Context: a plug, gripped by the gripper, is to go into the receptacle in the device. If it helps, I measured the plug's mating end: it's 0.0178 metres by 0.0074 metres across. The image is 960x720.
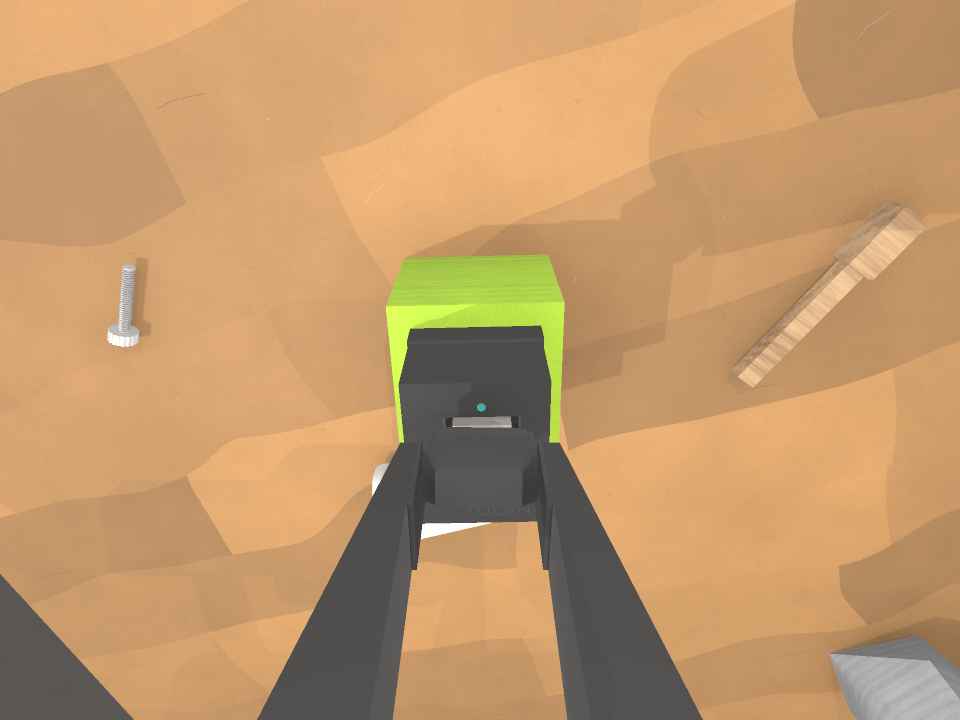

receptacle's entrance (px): x=481, y=431
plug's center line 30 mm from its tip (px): x=478, y=488
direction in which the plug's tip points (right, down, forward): [0.03, -0.15, 0.99]
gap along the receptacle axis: 3.4 mm
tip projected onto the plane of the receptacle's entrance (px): x=482, y=434
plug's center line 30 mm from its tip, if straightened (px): x=483, y=531

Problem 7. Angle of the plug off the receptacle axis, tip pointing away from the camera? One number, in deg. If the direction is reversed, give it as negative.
18

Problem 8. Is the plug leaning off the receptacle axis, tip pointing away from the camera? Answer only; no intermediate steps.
yes

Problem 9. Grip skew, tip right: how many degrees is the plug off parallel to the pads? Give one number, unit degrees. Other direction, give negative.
2

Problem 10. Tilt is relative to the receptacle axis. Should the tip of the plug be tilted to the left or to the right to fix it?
The tip should be tilted to the left.

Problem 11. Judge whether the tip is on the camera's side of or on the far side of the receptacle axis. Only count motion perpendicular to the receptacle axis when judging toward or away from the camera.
far side

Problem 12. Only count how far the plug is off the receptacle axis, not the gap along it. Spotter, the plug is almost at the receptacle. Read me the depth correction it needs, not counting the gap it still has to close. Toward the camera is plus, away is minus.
+0.9 mm
